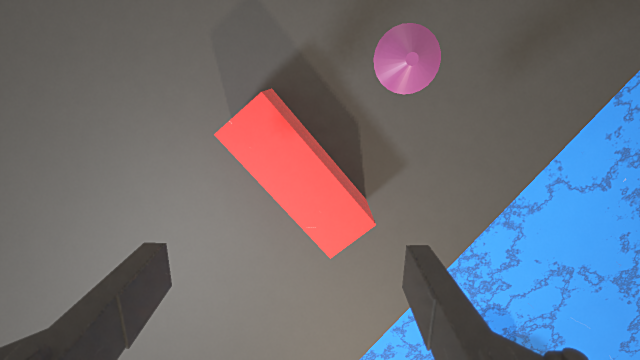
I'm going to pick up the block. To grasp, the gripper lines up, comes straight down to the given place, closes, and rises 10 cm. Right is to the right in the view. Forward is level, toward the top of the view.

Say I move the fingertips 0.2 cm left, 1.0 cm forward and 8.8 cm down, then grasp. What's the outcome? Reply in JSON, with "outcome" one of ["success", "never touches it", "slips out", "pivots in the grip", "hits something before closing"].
{"outcome": "success"}

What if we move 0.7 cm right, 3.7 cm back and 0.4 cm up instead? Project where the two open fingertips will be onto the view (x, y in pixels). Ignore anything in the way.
(197, 356) and (417, 357)
